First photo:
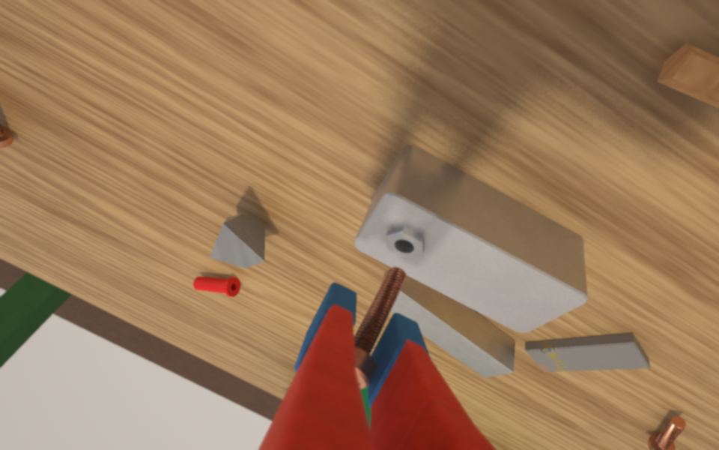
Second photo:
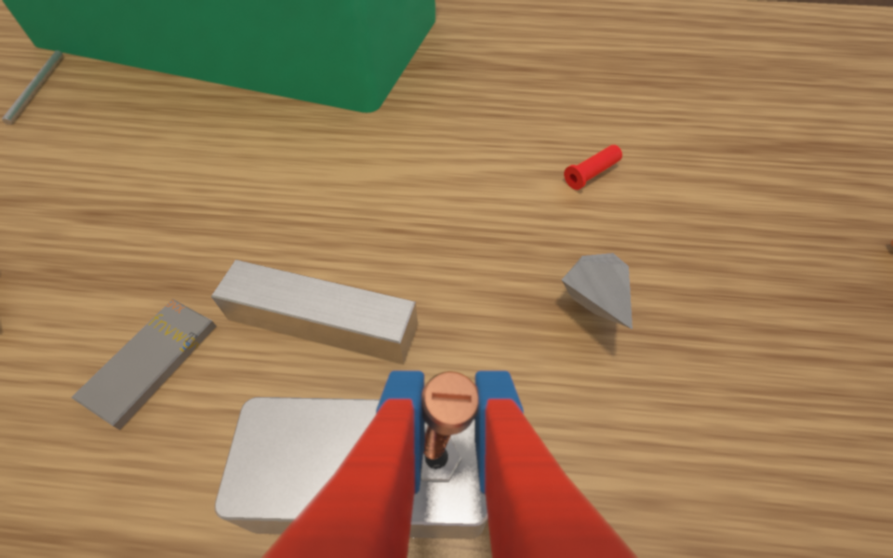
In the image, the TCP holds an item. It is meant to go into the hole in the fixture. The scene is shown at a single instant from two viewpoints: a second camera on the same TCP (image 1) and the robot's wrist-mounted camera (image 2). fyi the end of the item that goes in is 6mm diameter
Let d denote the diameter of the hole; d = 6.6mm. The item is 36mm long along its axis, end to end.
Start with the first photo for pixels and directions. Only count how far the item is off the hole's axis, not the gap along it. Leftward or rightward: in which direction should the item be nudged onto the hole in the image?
Leftward

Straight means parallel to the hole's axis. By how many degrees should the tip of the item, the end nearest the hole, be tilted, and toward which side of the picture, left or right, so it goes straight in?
7° to the left

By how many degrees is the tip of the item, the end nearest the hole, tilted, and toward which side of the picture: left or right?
7° to the right

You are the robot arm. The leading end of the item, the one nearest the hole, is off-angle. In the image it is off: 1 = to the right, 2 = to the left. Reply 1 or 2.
1

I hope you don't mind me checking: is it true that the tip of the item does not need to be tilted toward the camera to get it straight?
No

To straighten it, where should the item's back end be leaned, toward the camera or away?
It should be leaned away from the camera.

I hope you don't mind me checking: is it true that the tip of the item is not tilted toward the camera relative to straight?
Yes
